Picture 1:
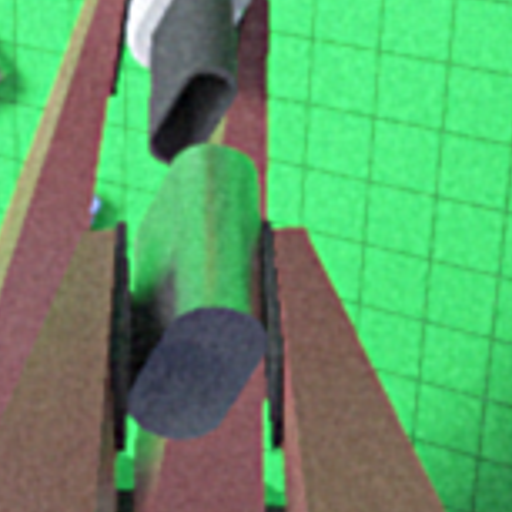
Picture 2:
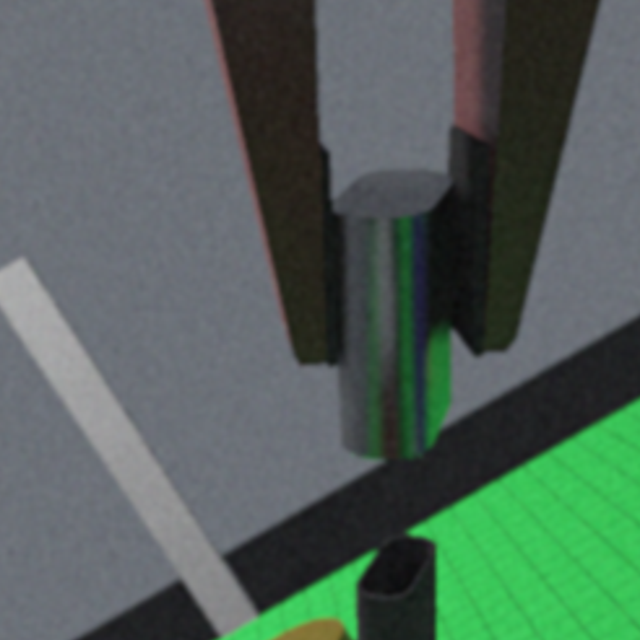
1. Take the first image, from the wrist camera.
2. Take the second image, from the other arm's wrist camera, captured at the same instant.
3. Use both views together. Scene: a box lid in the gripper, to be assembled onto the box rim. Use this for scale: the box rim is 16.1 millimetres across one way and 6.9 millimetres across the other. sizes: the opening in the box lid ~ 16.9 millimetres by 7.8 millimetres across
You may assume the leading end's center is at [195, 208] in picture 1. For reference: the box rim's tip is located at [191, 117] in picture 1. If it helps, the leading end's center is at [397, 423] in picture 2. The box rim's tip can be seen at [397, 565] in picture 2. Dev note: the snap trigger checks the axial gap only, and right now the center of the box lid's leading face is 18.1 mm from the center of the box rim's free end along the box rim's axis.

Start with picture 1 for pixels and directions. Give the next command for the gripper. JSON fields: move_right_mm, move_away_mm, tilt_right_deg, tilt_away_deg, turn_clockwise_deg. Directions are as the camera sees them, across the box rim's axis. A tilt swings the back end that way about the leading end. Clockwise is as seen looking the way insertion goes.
{"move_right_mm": -0.3, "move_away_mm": 0.2, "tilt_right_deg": 0, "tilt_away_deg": -2, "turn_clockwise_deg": 4}
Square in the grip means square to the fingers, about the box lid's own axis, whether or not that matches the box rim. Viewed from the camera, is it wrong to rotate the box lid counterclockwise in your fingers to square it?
No
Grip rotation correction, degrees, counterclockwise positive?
+24.0°
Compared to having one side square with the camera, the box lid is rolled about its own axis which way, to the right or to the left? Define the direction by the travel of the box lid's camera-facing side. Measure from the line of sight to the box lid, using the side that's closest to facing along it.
Right
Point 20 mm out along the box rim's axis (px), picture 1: [193, 221]
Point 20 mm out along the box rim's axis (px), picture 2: [394, 407]
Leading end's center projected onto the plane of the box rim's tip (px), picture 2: [399, 564]
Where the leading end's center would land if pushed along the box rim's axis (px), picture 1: [194, 116]
